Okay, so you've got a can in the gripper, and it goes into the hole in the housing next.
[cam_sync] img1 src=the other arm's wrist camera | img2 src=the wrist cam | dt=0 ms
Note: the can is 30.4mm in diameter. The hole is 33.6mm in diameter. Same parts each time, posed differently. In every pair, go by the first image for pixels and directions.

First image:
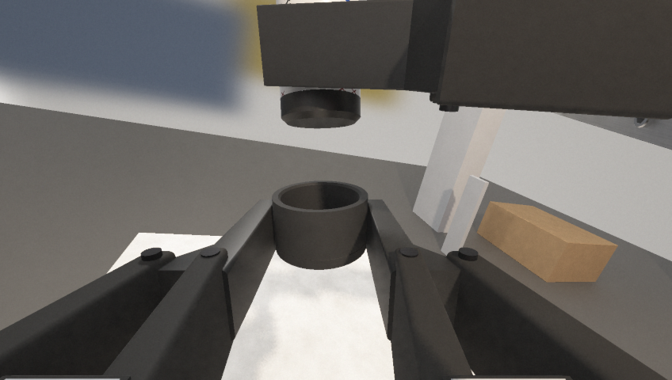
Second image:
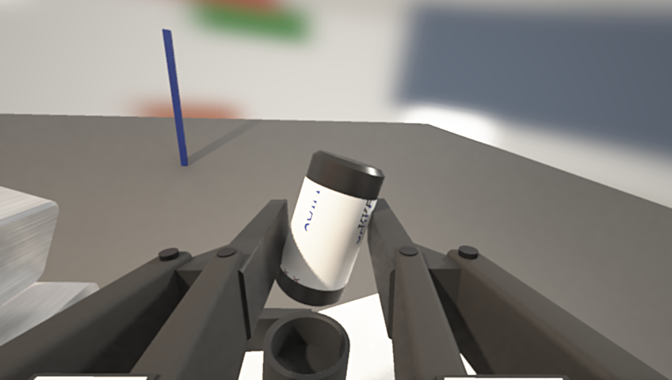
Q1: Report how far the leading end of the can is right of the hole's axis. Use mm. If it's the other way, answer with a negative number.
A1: +1

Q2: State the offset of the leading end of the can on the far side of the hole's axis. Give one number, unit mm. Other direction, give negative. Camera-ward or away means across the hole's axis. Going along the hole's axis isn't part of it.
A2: -2

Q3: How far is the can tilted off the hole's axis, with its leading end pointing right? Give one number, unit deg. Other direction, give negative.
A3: +1
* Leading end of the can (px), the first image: (321, 123)
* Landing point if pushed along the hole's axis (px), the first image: (322, 195)
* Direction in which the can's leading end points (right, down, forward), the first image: [0.02, 1.00, 0.09]

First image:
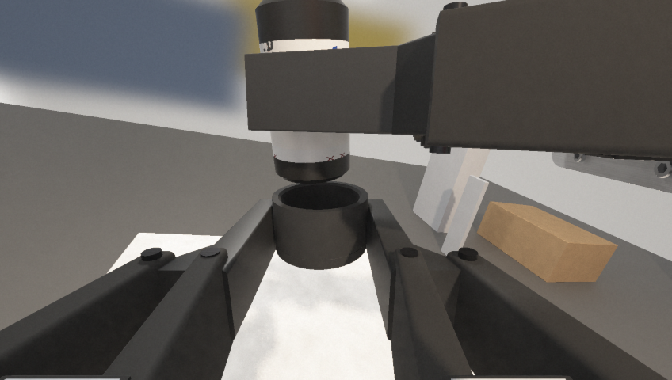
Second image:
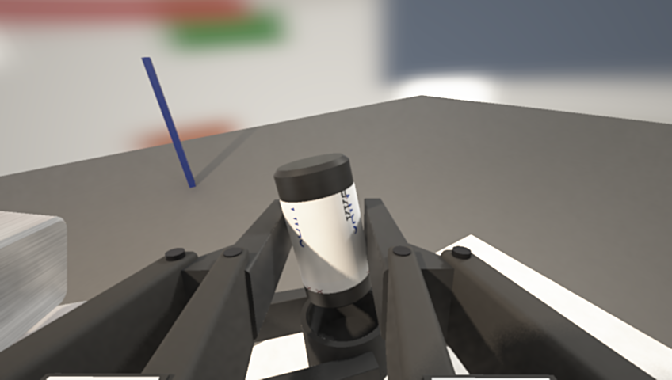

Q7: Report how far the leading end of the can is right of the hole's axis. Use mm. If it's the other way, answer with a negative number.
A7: -3

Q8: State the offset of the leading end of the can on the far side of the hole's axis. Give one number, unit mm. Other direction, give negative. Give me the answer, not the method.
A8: 0

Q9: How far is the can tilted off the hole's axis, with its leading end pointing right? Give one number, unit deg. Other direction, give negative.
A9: +2
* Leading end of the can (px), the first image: (313, 171)
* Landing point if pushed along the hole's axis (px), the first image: (313, 194)
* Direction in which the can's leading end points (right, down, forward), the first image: [0.03, 0.92, 0.40]

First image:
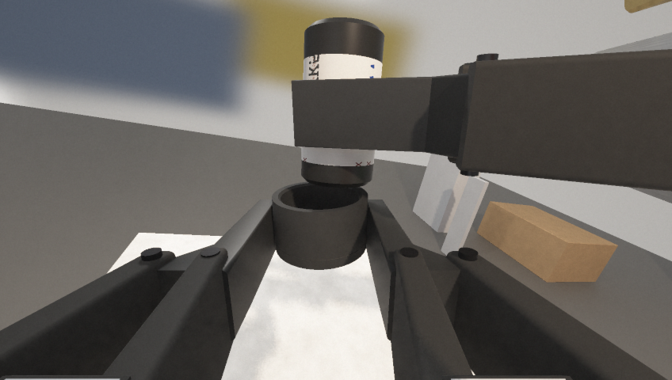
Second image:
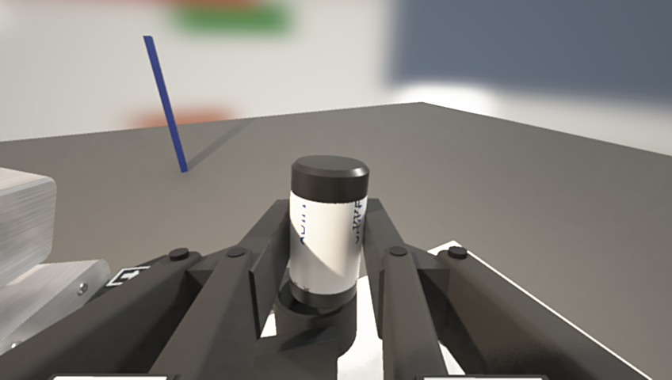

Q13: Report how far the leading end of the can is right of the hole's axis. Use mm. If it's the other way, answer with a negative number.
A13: +7

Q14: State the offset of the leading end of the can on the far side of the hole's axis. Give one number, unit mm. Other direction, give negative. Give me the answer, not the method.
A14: +3

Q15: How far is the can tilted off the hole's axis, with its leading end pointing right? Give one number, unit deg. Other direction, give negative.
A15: -3
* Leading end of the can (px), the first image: (336, 180)
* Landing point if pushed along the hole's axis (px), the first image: (336, 191)
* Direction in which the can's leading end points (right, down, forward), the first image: [-0.05, 0.97, 0.24]

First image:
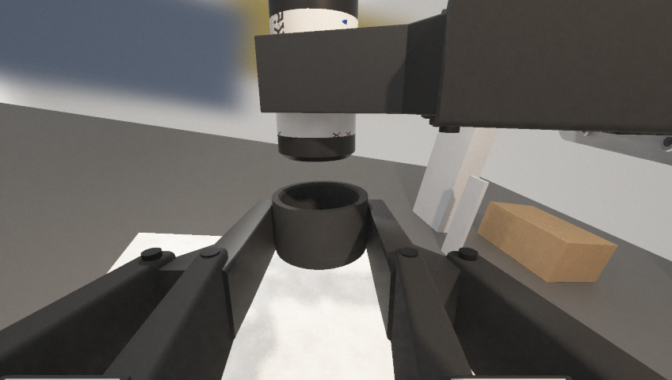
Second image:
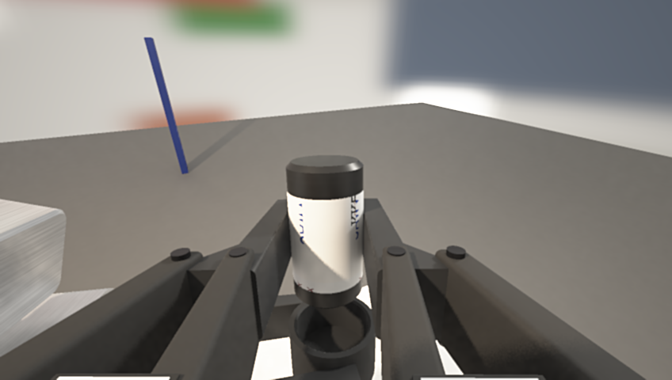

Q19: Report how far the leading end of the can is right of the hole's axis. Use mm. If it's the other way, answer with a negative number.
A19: -1

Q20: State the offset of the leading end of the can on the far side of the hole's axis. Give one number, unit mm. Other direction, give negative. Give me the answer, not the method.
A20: -1

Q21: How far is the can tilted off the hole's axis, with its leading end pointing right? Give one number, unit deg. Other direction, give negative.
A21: 0
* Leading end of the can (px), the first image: (317, 155)
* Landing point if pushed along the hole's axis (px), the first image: (318, 194)
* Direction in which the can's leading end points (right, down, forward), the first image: [0.00, 0.95, 0.31]
